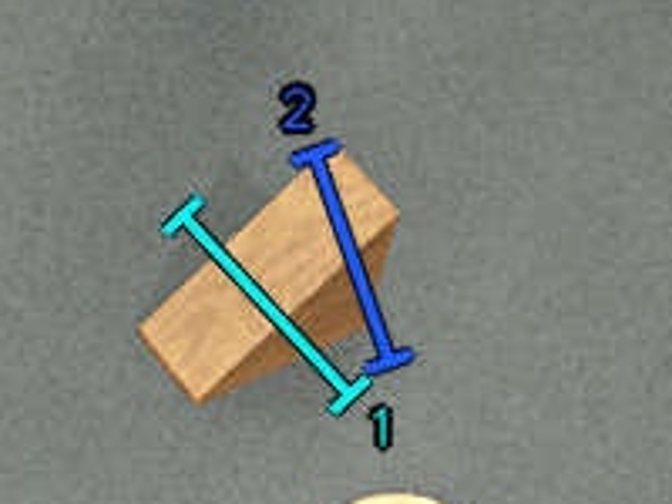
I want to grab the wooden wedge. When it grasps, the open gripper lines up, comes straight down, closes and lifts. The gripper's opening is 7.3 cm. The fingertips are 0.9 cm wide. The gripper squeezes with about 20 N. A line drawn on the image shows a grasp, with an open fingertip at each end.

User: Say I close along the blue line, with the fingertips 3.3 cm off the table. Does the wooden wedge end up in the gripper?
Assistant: Yes
